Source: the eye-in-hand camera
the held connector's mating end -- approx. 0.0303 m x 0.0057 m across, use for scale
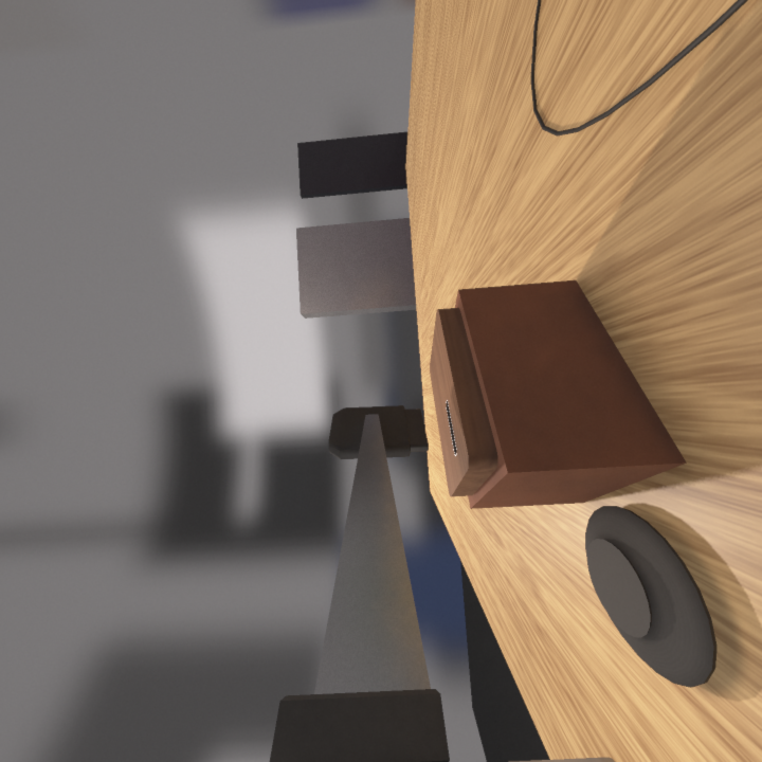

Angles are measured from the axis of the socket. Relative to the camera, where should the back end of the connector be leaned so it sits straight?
Away from the camera
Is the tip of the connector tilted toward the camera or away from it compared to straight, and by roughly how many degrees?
Away from the camera, 2.8°
